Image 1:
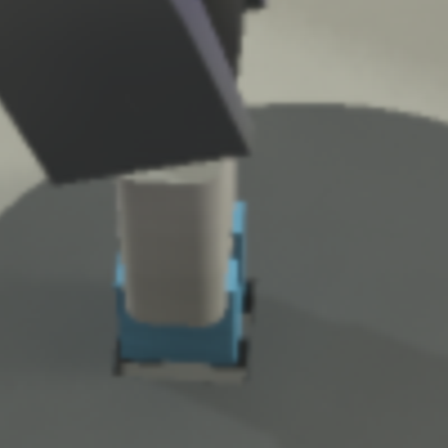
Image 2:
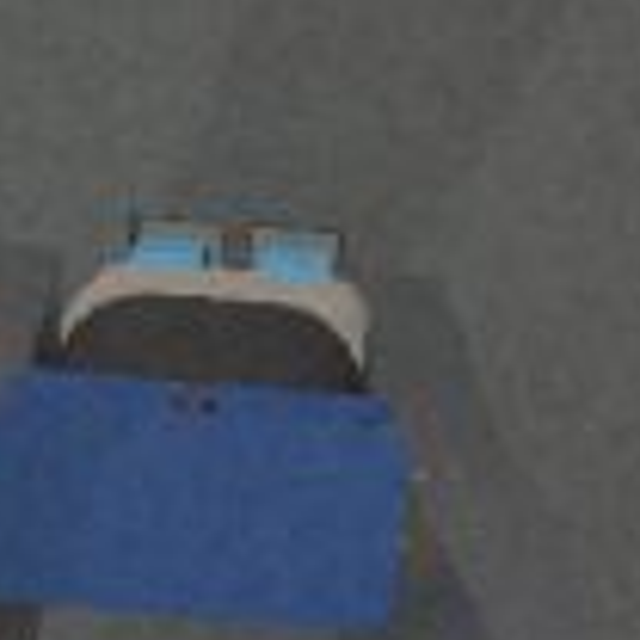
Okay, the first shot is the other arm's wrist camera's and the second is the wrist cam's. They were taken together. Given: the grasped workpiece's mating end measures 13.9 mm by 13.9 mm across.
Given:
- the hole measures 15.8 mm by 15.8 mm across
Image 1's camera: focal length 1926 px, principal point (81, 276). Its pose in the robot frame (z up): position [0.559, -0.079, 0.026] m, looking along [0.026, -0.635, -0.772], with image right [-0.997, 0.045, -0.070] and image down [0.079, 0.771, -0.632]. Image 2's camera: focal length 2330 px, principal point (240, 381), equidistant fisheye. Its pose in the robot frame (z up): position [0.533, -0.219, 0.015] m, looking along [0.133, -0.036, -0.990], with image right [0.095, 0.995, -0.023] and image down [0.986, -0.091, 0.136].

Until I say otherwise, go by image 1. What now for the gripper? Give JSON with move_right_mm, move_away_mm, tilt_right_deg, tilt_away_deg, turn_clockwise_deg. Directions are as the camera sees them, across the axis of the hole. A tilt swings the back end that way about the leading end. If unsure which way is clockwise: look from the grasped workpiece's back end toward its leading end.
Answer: {"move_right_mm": 0.1, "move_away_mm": 0.0, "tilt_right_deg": 0, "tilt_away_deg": 0, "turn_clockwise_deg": 0}
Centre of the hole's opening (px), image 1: (185, 326)
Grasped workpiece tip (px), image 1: (184, 319)
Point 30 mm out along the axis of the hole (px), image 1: (177, 162)
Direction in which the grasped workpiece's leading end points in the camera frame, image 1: [0.07, 0.63, 0.77]
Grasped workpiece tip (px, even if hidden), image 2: (228, 332)
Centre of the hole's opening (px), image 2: (229, 328)
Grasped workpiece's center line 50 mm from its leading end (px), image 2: (203, 436)
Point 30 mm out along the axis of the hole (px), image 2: (216, 381)
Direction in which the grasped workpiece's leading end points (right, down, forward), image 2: [0.02, -0.14, 0.99]
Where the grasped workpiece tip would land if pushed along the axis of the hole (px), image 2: (229, 330)
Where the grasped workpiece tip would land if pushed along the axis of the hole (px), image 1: (184, 326)
